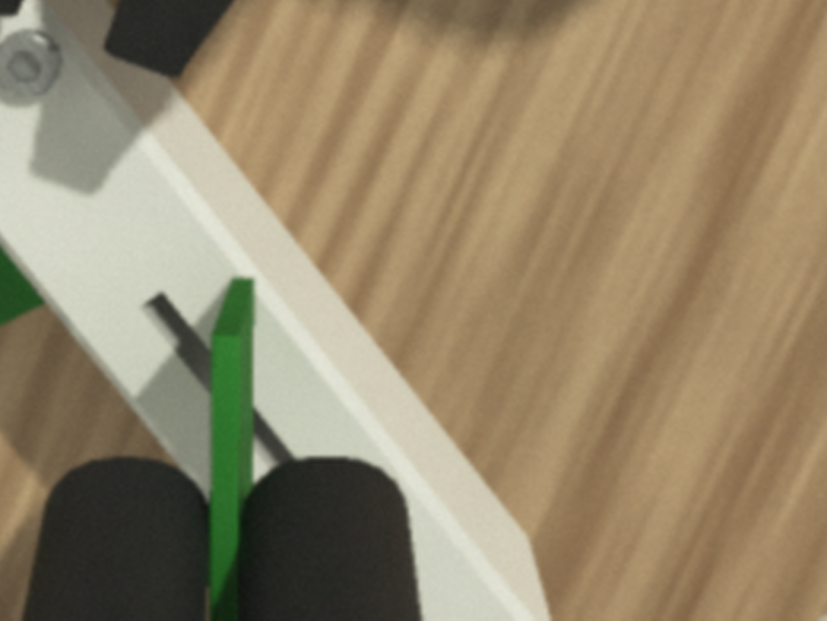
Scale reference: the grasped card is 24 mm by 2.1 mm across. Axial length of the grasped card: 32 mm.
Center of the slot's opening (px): (229, 396)
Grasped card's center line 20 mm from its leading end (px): (232, 461)
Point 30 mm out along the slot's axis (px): (215, 577)

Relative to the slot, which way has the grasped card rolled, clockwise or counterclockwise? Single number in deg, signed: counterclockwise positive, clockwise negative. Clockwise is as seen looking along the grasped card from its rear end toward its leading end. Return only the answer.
-36.9

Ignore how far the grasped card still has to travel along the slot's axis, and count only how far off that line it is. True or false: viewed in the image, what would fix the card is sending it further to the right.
False

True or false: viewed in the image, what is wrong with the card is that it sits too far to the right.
True

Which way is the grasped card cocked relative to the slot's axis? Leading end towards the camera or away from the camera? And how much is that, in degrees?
Away, 14.5 deg

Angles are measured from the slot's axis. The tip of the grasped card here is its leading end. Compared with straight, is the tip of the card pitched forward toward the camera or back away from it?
The tip is pitched back away from the camera.
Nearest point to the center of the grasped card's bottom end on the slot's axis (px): (228, 412)

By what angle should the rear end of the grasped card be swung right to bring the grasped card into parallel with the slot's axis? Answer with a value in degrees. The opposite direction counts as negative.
2.0

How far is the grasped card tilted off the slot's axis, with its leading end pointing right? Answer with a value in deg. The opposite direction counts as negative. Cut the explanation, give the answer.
2.0
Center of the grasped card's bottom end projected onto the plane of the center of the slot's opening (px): (243, 392)
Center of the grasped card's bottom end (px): (242, 408)
